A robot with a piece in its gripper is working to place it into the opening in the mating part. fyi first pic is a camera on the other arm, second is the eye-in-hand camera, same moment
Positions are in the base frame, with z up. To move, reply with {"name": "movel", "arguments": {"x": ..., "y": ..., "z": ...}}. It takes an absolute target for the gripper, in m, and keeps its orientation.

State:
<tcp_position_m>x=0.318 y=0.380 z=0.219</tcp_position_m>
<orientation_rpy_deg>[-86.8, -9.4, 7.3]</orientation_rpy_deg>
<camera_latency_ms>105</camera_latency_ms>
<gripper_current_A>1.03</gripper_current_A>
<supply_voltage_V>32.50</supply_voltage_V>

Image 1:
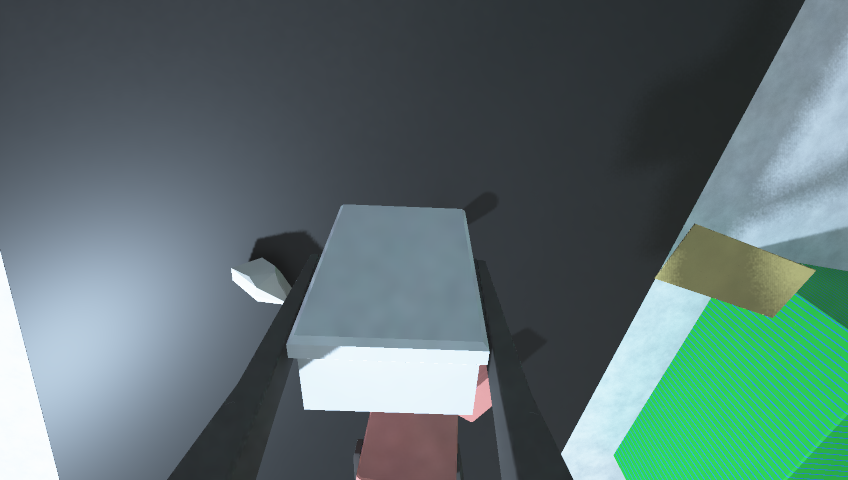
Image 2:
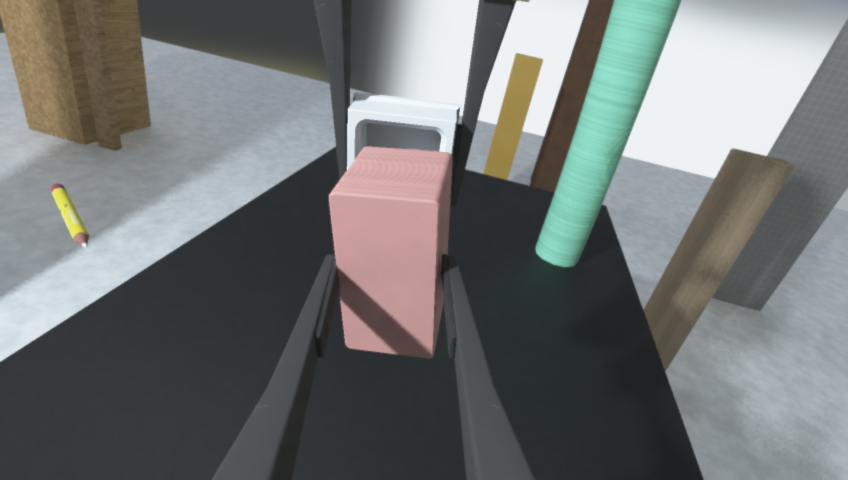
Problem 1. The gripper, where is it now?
x=0.318 y=0.380 z=0.219
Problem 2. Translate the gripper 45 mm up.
{"name": "movel", "arguments": {"x": 0.318, "y": 0.380, "z": 0.264}}
